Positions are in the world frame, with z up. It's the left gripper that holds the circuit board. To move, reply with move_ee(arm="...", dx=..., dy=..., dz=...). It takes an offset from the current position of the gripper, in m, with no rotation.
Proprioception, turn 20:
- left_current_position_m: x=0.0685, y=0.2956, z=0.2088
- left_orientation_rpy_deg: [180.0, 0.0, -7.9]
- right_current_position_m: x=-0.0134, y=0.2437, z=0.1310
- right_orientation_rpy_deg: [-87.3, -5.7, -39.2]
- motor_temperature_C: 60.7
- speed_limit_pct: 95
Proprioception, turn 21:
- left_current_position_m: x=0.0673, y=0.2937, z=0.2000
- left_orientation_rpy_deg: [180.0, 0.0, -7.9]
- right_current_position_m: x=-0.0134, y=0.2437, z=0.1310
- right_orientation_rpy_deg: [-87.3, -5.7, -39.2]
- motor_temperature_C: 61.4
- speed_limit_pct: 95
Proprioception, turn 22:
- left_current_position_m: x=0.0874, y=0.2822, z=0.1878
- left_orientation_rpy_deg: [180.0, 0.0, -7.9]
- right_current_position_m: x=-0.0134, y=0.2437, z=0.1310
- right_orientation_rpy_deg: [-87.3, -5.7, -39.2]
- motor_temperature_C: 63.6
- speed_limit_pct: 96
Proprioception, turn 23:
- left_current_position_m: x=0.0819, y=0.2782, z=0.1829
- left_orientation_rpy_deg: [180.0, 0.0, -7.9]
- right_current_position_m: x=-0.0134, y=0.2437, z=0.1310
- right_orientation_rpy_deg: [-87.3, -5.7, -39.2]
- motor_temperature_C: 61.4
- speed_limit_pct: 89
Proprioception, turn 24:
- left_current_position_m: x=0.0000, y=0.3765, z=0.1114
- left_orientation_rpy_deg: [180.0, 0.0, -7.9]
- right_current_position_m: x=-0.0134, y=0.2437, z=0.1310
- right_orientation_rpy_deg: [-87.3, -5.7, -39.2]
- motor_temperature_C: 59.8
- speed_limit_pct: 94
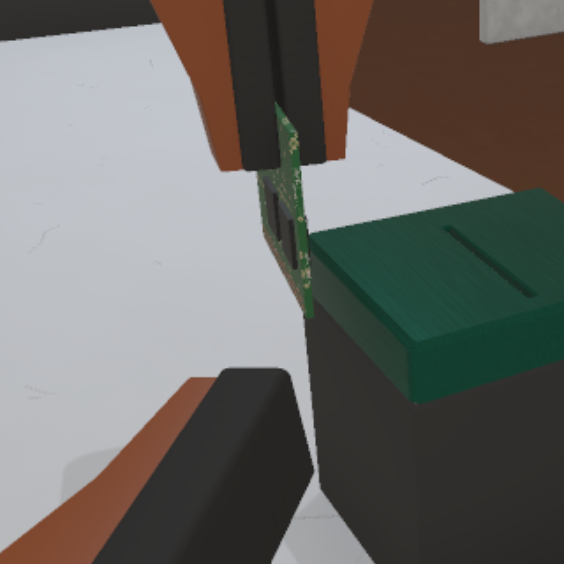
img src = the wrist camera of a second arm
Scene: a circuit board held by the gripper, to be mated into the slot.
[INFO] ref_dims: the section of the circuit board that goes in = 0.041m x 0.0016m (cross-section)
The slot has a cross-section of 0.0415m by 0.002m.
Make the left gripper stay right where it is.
move_ee(arm="left", dx=0.0000, dy=0.0000, dz=0.0000)
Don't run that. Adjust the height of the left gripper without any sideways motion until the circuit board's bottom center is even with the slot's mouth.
move_ee(arm="left", dx=0.0000, dy=0.0000, dz=-0.0020)
